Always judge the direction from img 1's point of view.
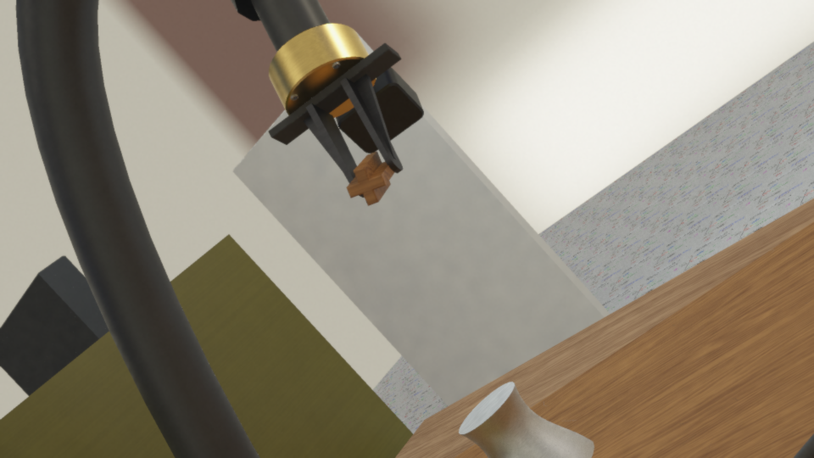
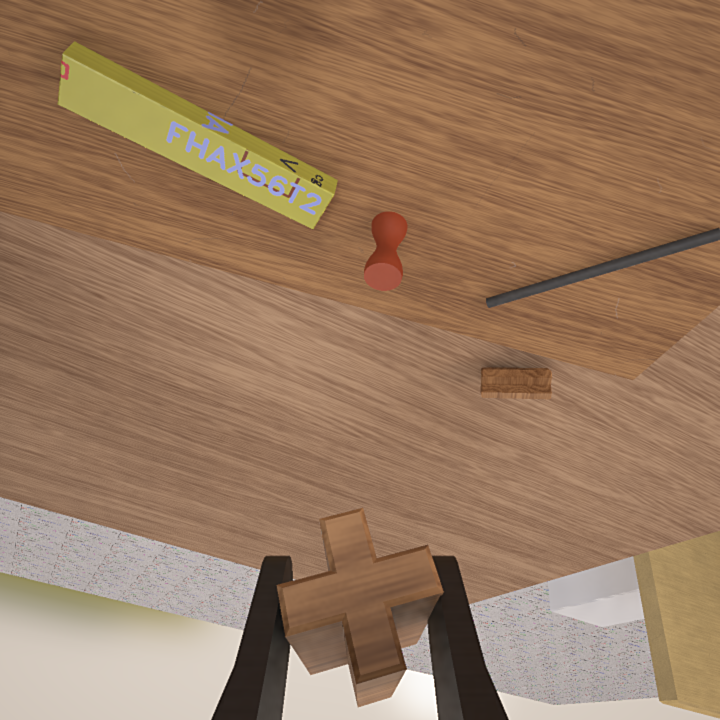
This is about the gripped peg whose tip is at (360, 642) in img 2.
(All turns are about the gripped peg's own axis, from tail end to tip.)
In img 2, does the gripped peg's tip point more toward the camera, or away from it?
Away
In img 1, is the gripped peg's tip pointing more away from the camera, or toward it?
Toward
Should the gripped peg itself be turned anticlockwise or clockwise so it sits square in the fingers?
Anticlockwise
